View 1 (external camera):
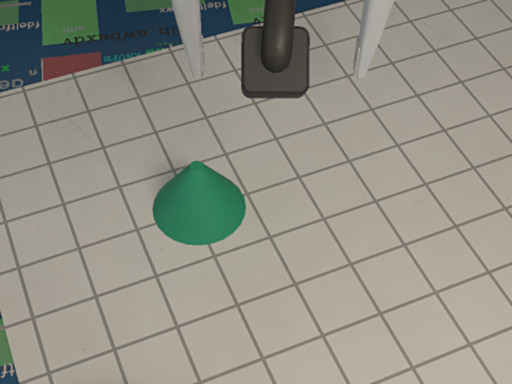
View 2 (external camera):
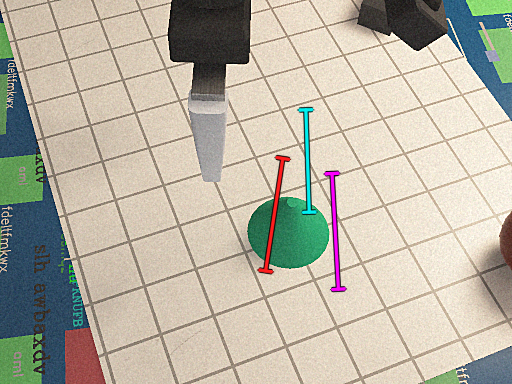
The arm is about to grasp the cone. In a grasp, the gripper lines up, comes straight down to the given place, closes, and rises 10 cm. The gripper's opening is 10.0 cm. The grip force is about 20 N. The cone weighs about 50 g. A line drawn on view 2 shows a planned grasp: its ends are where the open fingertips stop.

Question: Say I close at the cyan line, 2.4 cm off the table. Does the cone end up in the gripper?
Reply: No.
